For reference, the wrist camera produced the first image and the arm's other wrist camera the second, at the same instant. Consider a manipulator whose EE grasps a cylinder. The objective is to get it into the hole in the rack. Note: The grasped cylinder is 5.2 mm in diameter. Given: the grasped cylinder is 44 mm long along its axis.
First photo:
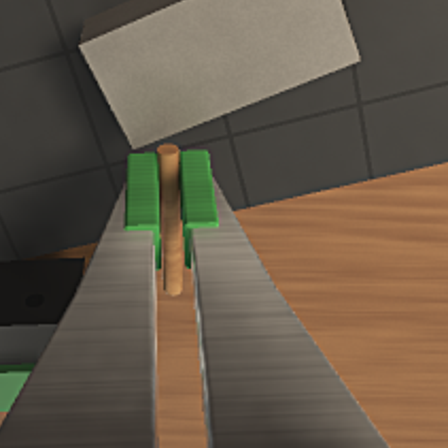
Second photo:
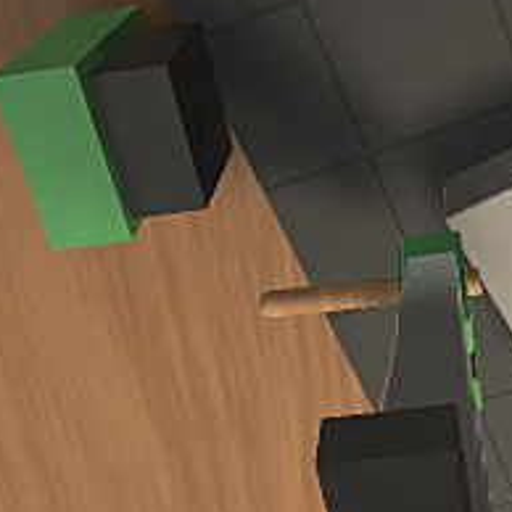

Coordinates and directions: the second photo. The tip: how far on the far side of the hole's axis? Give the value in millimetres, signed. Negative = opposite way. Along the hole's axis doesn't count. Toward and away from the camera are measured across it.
14.4
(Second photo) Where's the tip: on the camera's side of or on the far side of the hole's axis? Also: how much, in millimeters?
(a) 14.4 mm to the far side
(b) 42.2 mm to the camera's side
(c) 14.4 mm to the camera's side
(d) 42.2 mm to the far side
a
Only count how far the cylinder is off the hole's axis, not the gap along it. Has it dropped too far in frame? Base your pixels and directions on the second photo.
Yes
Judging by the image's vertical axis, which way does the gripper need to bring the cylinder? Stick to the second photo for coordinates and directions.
Up
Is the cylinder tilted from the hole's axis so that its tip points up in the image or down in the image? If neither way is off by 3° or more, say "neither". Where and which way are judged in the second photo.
neither
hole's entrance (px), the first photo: [34, 300]
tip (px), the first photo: [173, 293]
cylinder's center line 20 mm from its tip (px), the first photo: [171, 231]
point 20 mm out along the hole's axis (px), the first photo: [24, 240]
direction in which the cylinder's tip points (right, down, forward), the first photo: [0.05, 0.88, 0.47]
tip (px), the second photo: [258, 305]
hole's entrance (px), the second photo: [200, 125]
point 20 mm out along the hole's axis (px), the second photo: [309, 111]
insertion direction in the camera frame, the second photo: [-0.99, 0.13, 0.08]
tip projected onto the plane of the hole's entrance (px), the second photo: [245, 306]
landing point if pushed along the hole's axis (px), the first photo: [173, 301]
